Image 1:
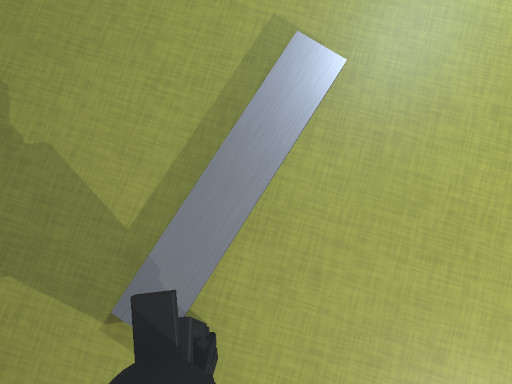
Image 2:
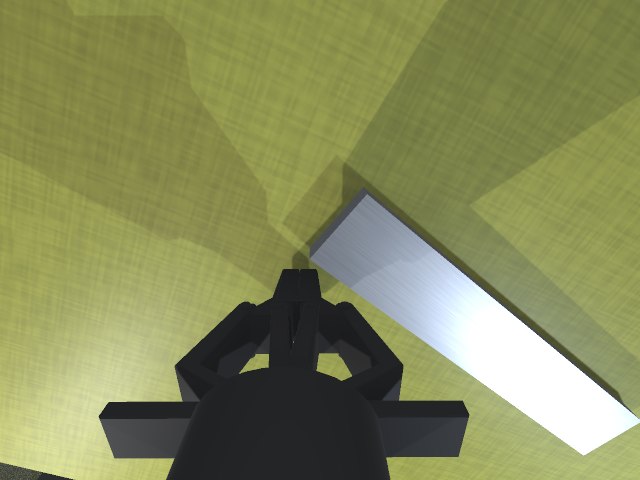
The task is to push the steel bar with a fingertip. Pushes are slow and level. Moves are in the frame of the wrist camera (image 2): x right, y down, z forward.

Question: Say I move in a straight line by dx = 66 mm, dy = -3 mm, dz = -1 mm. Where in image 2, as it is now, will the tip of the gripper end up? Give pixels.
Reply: [419, 282]

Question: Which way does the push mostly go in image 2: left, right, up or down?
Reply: right

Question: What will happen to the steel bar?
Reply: It slides, and turns clockwise by about 15° (seen from above).
